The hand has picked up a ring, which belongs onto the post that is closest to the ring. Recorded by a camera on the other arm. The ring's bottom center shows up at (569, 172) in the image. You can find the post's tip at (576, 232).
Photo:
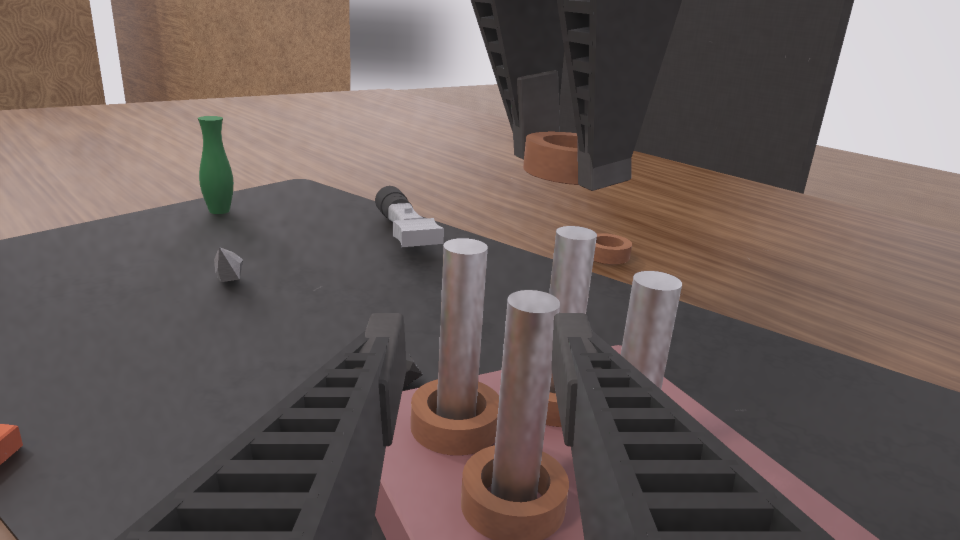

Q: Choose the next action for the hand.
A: Move the ring 4.0 mm to the right and 4.6 mm toward the viewer. Then push it straight on.
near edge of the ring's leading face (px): (567, 184)
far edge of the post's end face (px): (577, 226)
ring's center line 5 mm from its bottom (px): (571, 155)
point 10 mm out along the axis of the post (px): (580, 199)
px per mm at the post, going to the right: 3.5
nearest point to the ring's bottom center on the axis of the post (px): (583, 178)
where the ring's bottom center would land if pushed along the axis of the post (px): (563, 226)
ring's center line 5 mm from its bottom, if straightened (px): (571, 155)
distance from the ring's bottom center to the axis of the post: 6.2 mm
